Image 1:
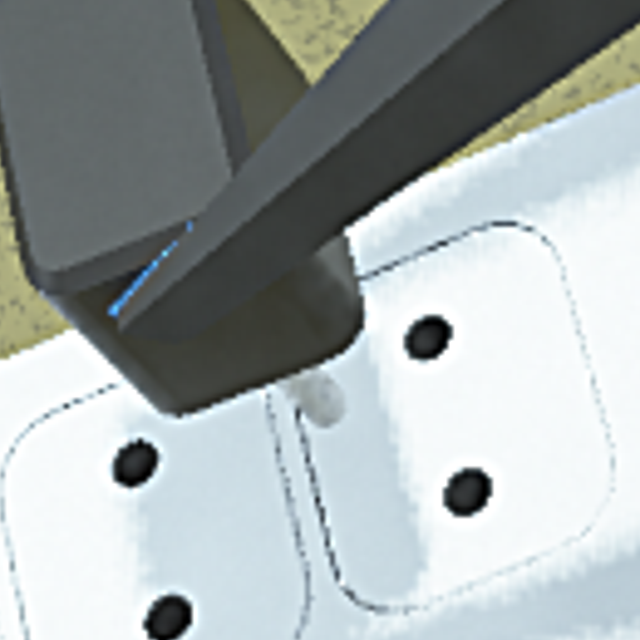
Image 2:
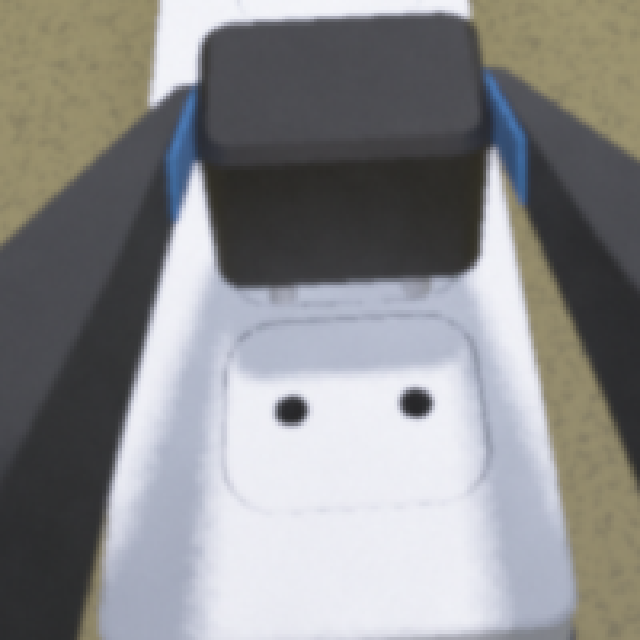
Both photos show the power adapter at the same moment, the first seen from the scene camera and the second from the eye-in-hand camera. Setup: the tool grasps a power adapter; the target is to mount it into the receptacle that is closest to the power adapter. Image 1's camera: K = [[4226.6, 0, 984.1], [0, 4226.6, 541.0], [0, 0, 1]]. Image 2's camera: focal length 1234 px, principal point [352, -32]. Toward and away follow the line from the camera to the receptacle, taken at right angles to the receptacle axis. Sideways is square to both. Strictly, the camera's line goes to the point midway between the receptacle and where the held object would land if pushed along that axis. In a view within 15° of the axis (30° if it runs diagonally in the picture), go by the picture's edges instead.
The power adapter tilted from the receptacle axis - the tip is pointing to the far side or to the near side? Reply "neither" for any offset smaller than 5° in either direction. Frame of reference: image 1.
neither

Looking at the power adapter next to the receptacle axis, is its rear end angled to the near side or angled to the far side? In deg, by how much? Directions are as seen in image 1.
1° to the near side

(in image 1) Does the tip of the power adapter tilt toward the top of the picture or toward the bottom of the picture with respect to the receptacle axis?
Down

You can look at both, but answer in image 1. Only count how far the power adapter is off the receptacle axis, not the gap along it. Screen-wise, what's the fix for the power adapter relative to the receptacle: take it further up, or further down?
Take it further up on the screen.

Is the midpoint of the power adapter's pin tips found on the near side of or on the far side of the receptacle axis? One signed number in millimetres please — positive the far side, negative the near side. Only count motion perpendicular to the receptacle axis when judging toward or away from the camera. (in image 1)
2.0

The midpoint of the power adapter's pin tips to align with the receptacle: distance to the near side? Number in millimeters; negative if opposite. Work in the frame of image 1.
2.0

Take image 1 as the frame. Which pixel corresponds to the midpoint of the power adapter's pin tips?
[309, 328]

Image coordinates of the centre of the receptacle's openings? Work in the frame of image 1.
[447, 414]

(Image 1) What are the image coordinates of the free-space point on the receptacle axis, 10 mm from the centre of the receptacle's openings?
[406, 374]

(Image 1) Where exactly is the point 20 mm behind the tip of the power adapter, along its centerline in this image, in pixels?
[225, 234]

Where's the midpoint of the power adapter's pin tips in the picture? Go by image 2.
[349, 290]

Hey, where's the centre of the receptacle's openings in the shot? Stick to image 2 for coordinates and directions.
[353, 406]

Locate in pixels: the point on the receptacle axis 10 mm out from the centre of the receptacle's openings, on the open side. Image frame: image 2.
[352, 370]

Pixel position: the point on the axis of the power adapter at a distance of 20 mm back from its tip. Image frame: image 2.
[346, 207]

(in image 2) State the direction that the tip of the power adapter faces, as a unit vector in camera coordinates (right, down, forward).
[0.02, 0.73, 0.69]

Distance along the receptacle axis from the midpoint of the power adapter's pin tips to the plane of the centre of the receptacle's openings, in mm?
24.2 mm

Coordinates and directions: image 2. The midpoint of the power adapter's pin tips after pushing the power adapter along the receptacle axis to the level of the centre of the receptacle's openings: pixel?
[353, 383]

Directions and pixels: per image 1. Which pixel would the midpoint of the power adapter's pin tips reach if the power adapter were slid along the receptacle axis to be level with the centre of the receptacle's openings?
[413, 427]
